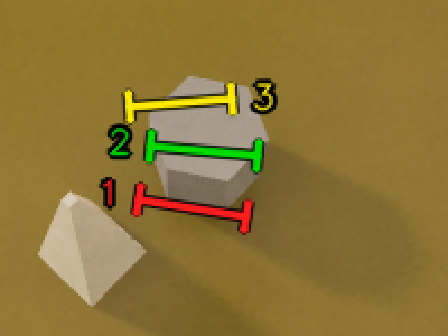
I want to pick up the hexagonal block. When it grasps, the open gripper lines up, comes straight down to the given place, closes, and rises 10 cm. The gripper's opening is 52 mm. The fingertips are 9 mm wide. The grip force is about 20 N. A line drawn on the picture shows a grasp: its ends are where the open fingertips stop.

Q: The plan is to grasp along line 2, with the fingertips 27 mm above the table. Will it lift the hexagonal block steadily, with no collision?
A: No.
